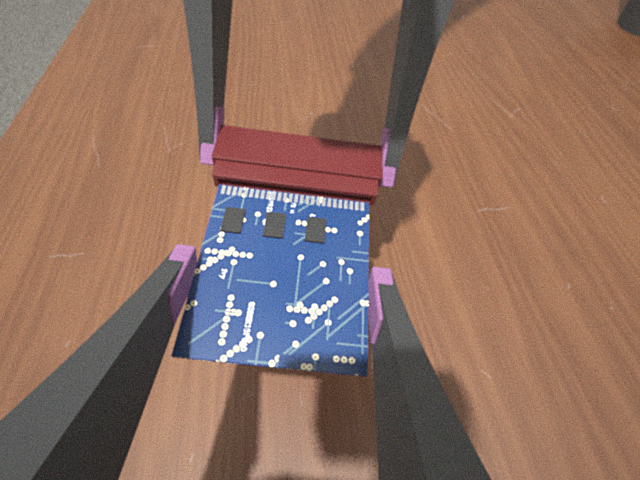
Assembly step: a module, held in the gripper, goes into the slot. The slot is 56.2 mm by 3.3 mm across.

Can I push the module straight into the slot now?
Yes. It's lined up and straight, so push it straight in.
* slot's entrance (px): [295, 191]
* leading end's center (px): [294, 194]
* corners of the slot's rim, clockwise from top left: [217, 178], [371, 197], [369, 203], [218, 184]
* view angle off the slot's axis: 52 degrees
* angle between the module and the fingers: 23 degrees
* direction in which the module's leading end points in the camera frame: [0.08, -0.85, 0.52]
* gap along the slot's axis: 2 mm
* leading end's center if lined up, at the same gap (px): [294, 194]
